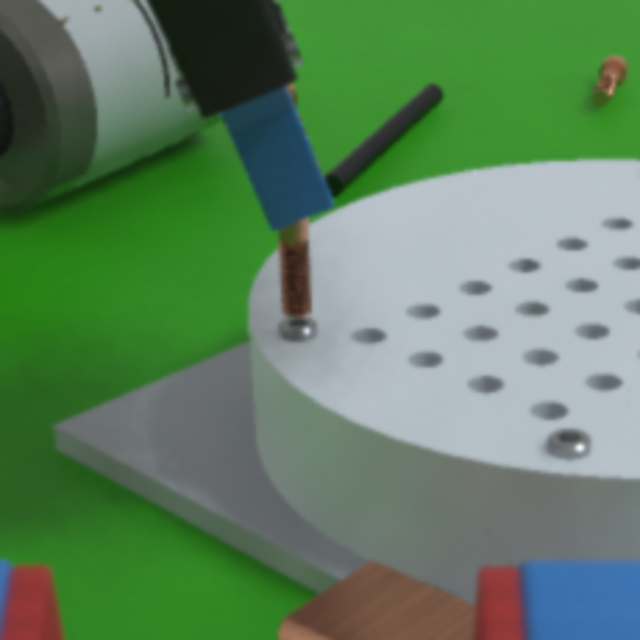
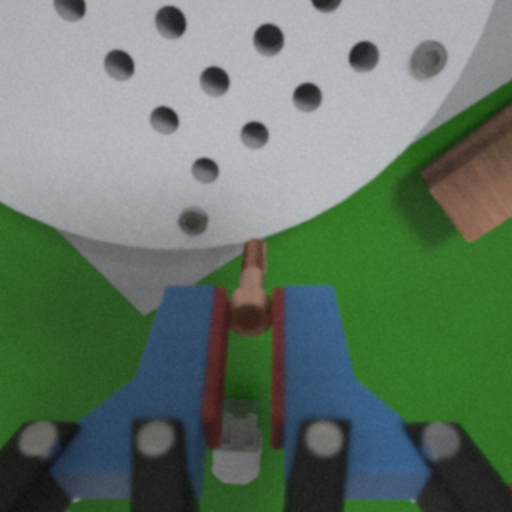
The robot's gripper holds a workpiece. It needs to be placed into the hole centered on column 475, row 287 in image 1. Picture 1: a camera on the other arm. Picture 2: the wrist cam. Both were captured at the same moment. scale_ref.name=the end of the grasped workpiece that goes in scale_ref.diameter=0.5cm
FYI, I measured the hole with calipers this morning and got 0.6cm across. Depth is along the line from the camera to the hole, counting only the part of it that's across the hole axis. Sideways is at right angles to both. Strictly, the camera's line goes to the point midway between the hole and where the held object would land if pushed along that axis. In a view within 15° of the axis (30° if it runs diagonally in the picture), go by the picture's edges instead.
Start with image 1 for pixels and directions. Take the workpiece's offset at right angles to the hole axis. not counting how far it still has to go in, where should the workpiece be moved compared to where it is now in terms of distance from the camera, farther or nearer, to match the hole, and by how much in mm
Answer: farther, 32 mm
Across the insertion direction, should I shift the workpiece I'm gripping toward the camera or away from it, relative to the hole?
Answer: I should shift it away from the camera.
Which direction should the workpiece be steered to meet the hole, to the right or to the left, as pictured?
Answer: It should be steered to the right.
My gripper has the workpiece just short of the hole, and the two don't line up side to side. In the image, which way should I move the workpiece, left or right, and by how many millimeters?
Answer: Right, 30 mm
